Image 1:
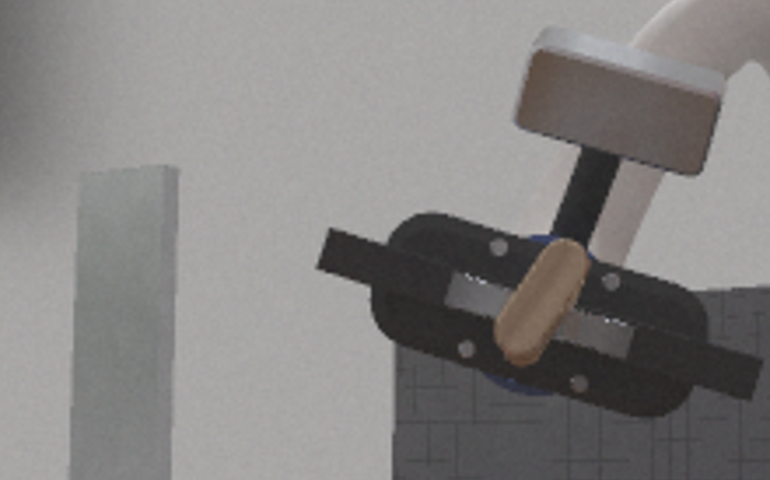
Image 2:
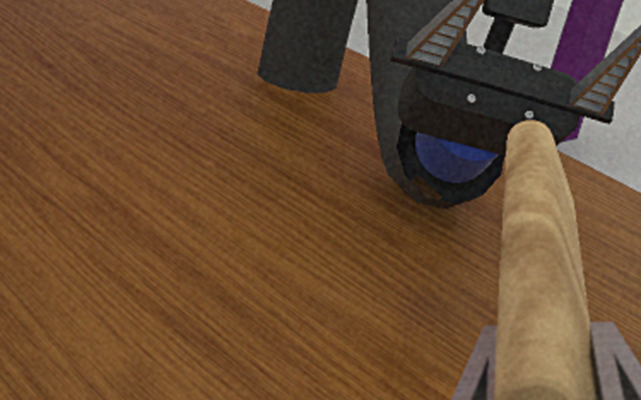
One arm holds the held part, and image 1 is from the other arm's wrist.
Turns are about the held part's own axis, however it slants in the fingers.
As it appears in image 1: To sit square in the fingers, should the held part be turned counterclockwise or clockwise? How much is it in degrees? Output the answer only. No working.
Counterclockwise, 16.6 deg

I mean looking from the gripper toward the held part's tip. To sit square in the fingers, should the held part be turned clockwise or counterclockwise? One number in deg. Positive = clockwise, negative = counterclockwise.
16.6

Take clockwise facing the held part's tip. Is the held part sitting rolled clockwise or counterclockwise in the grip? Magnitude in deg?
Clockwise, 16.6 deg
